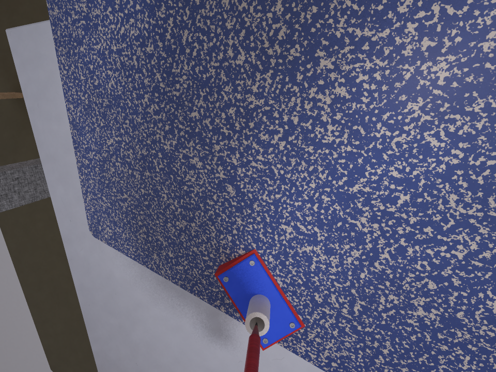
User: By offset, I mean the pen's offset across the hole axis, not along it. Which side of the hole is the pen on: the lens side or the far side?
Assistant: the lens side
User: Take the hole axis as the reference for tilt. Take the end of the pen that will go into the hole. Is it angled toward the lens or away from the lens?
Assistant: Toward the lens
